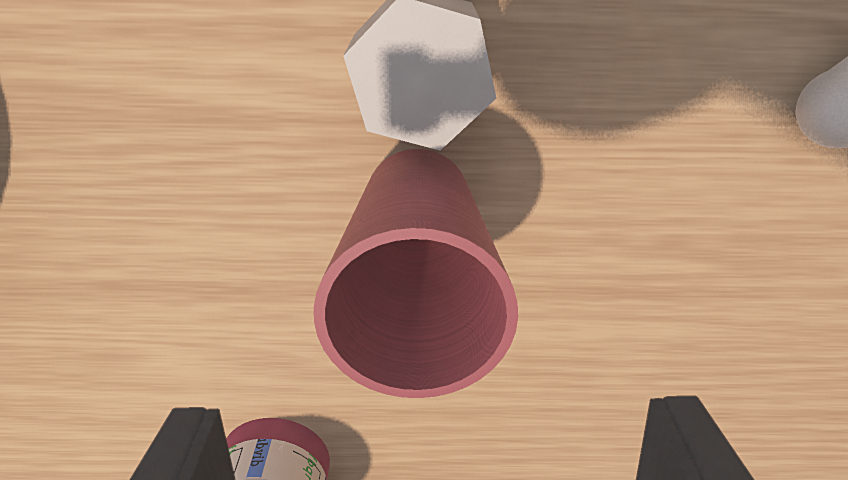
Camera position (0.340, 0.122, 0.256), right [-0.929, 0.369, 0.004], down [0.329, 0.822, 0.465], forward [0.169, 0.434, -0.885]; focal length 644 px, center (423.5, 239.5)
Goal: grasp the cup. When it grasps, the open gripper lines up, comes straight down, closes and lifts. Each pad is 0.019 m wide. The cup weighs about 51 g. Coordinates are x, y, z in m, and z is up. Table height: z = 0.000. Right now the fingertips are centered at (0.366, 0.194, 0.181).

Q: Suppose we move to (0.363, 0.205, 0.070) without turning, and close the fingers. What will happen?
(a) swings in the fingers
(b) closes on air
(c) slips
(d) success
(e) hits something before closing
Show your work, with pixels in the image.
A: Open fingertips: (348, 209) and (552, 203)
Their height above the table: 0.070 m
Way in: a finger hits the cup at (340, 256).
Answer: e
